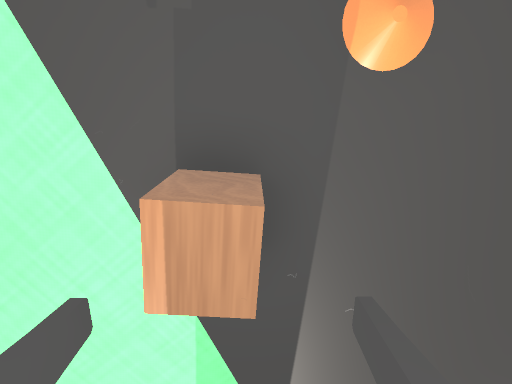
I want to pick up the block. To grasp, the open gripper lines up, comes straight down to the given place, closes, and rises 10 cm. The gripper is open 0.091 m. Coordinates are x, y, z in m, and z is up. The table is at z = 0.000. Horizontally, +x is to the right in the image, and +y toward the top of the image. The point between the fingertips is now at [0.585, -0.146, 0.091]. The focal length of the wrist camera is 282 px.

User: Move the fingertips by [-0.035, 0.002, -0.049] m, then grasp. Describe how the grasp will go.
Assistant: A finger hits the block on the way in.

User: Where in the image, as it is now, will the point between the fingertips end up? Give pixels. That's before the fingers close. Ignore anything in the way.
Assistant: [164, 244]

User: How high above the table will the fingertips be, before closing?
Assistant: 0.042 m

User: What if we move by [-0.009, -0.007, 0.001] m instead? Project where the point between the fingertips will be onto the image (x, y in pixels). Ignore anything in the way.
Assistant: [197, 331]

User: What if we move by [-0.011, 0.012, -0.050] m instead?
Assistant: [210, 225]

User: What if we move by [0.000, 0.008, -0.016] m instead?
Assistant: [226, 266]

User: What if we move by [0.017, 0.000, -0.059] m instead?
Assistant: [264, 238]

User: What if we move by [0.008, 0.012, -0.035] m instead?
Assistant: [246, 237]
